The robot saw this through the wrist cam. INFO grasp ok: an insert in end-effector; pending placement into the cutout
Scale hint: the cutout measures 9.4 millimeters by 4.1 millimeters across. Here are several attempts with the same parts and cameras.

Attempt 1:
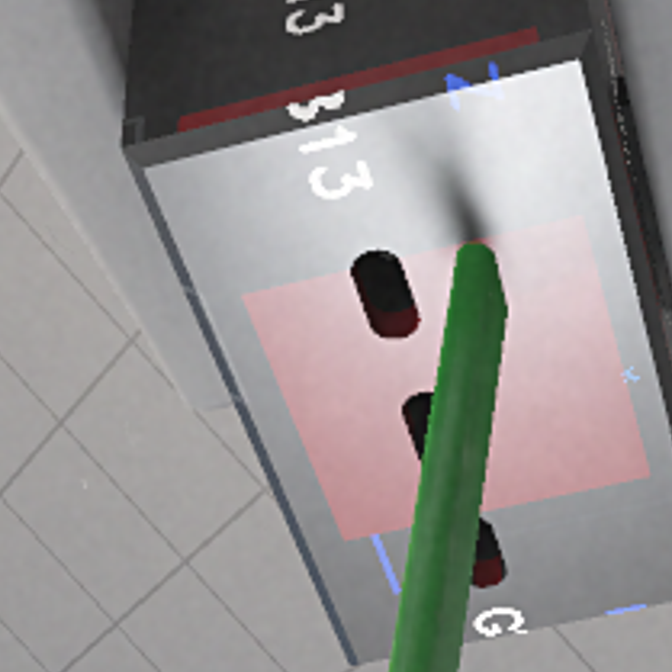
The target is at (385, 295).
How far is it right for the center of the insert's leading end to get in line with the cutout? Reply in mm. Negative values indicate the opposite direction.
-7.6
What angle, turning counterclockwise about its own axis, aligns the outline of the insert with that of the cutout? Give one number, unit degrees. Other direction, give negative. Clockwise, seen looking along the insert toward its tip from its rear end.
3
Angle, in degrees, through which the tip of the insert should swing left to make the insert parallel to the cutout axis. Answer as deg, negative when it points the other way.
9
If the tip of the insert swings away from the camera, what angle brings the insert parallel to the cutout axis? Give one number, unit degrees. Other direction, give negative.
2
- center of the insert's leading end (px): (482, 283)

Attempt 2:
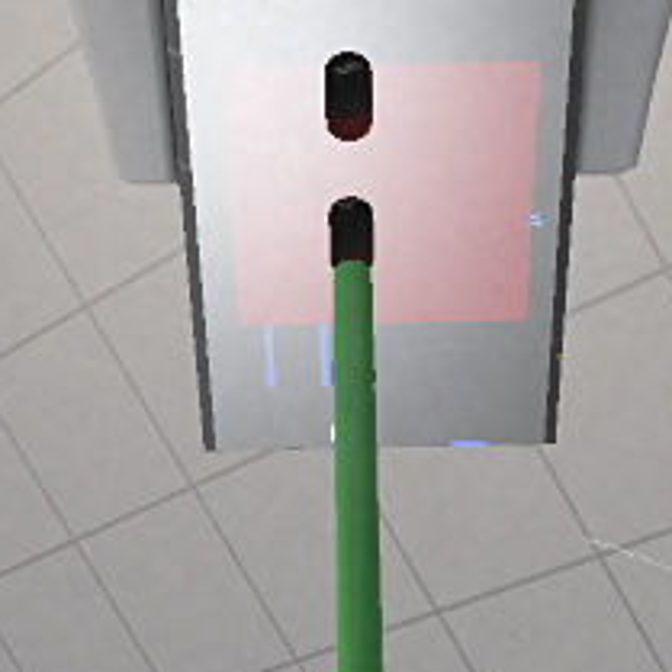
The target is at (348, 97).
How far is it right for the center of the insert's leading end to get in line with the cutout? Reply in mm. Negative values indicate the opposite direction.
0.0
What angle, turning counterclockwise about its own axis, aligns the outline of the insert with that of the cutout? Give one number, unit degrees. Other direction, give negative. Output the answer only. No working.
0
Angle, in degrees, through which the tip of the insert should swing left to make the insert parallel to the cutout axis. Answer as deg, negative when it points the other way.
0
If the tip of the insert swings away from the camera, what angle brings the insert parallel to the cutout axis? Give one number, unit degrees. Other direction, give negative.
0
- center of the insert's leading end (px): (352, 301)

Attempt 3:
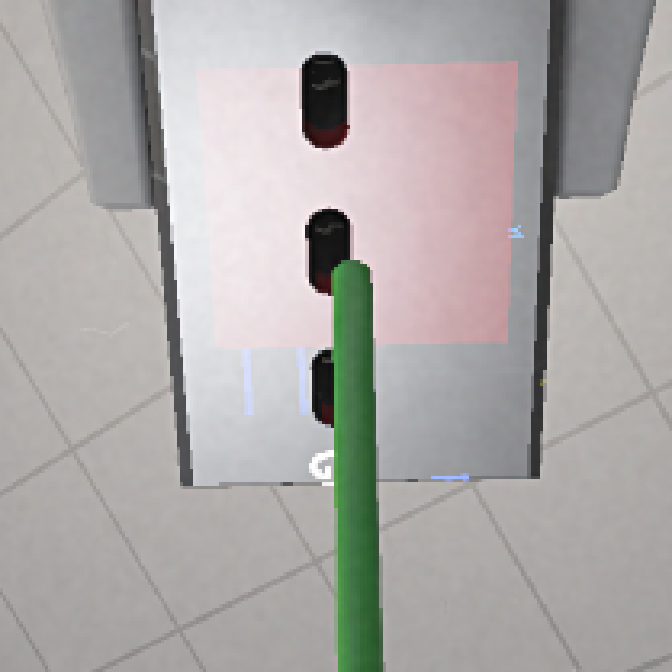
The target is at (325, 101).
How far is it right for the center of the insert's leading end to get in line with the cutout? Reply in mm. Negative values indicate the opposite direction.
-1.8
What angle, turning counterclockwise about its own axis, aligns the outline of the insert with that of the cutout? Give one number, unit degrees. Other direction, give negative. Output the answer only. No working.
0
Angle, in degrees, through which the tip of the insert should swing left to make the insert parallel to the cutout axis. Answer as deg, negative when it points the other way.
0
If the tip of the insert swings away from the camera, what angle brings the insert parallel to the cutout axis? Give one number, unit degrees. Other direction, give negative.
6
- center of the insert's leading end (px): (352, 301)

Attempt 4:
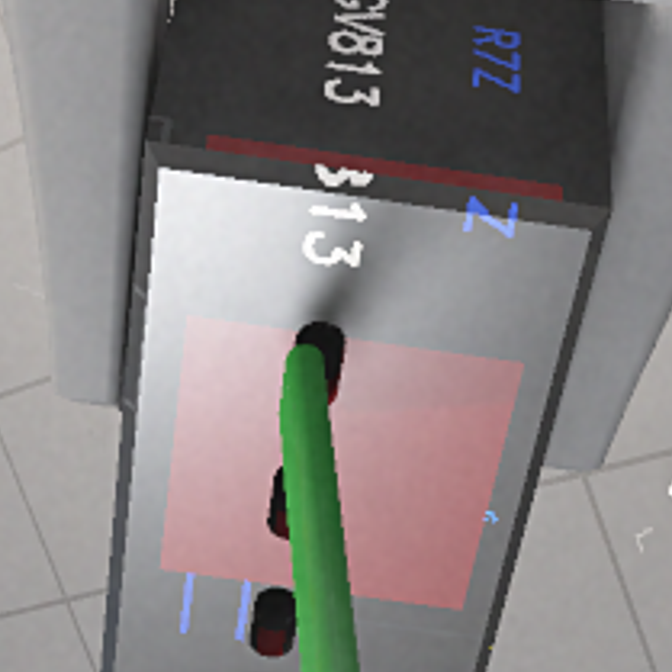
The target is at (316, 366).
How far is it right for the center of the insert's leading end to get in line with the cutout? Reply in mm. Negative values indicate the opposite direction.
1.1
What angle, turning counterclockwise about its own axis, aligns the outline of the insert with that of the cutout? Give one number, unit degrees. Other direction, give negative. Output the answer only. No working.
-1
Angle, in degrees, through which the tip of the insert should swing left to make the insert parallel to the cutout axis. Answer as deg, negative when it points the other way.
-7
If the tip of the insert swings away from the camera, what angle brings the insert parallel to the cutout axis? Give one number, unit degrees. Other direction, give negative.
-6
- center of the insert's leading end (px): (300, 387)

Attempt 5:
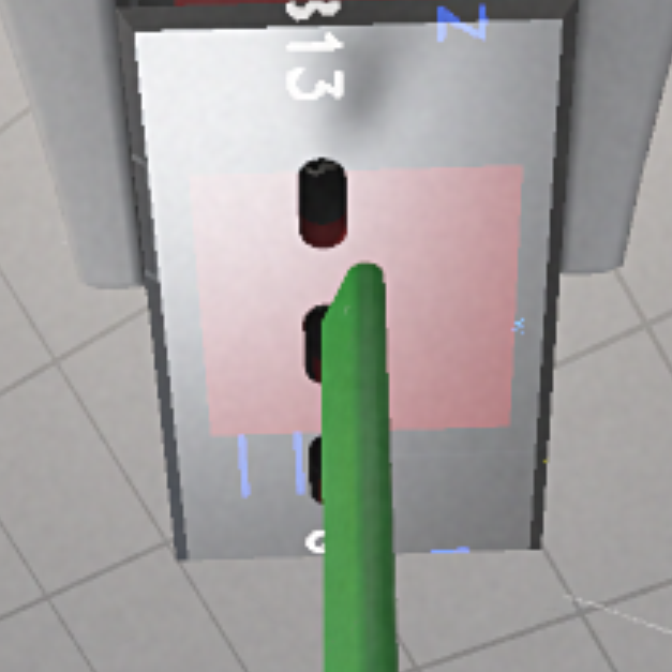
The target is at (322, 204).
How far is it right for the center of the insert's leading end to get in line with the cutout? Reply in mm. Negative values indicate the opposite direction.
-2.1
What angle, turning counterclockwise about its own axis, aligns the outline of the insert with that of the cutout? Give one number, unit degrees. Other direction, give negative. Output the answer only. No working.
22
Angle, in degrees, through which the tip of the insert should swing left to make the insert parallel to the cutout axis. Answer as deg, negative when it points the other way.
1
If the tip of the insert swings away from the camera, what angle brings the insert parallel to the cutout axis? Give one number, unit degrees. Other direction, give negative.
0
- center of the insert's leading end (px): (352, 301)

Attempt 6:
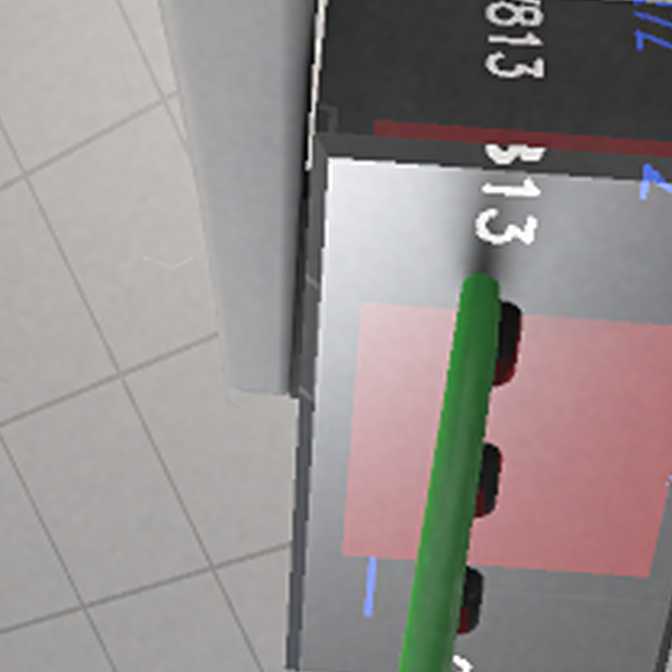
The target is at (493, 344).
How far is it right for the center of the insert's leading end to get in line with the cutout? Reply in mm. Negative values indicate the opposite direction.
1.1
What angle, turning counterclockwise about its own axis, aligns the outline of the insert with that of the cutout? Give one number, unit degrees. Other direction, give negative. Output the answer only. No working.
-4
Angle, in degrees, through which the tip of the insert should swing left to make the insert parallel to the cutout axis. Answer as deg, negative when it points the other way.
5
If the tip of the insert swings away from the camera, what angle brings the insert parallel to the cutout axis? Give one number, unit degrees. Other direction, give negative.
-1
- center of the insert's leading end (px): (480, 315)
